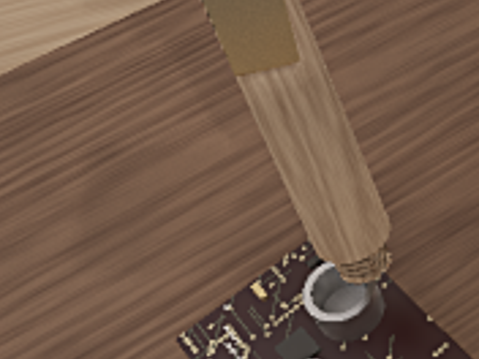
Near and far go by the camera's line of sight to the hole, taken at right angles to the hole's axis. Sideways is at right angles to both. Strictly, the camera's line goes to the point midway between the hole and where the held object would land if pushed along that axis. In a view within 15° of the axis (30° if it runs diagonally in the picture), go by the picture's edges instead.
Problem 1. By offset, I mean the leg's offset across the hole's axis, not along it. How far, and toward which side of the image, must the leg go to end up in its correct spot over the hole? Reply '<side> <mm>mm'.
left 9.9mm

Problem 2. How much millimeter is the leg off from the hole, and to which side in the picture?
9.9 mm to the right

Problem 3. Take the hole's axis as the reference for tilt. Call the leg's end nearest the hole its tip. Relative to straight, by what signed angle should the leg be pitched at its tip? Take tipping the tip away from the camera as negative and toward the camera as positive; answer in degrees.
-11.6°
